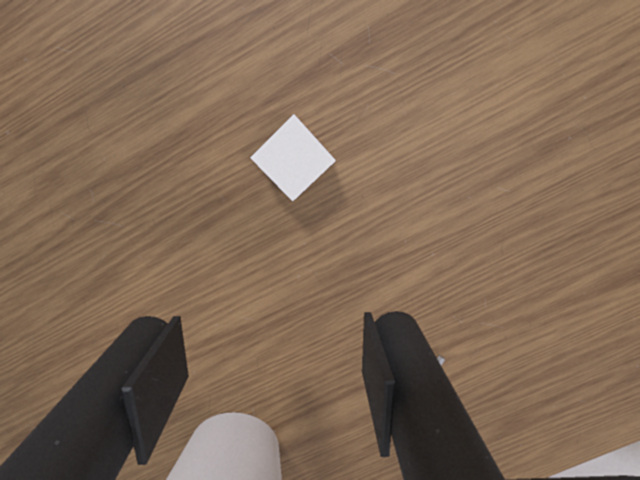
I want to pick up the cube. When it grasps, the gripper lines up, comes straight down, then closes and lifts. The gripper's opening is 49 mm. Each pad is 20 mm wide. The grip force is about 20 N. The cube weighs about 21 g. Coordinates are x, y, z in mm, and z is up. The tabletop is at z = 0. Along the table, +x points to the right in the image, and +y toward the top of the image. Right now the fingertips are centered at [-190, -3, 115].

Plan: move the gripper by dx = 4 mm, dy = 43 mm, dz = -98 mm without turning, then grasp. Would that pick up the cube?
Yes.

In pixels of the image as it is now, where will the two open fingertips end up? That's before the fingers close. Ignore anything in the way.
[248, 158] and [345, 157]

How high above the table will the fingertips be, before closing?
17 mm

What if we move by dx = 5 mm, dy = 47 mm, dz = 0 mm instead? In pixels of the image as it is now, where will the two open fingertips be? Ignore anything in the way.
[185, 175] and [391, 173]

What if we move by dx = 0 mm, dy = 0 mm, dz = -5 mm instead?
[190, 337] and [360, 333]

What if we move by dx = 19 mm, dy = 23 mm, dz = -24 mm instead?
[262, 241] and [413, 239]

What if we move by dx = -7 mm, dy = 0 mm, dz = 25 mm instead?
[110, 416] and [344, 410]

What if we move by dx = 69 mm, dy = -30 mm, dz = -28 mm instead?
[401, 367] and [527, 364]

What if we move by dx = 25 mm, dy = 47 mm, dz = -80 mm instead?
[288, 152] and [395, 152]
